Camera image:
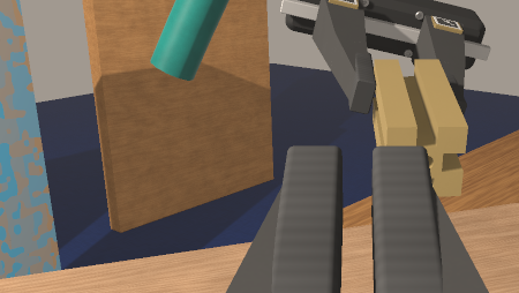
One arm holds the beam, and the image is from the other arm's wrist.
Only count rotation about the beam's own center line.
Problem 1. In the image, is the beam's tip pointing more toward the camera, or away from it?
Toward
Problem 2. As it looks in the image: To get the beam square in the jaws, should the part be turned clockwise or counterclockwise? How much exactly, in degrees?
13° clockwise
